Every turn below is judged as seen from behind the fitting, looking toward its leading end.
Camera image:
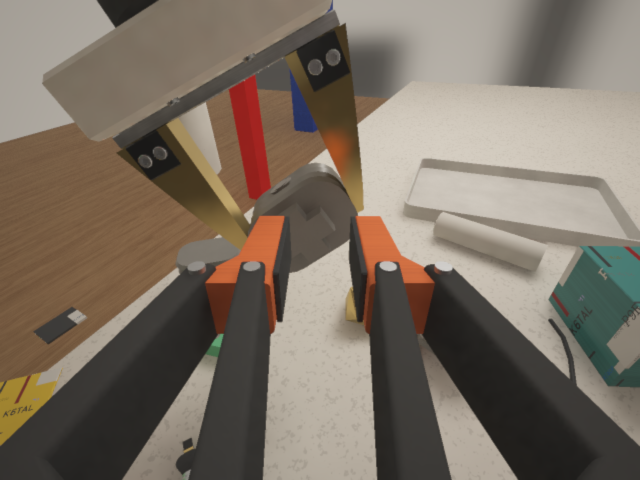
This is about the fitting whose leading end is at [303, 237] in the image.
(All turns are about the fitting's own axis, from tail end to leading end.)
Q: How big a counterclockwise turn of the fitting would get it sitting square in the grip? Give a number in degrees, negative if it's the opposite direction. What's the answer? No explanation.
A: 9
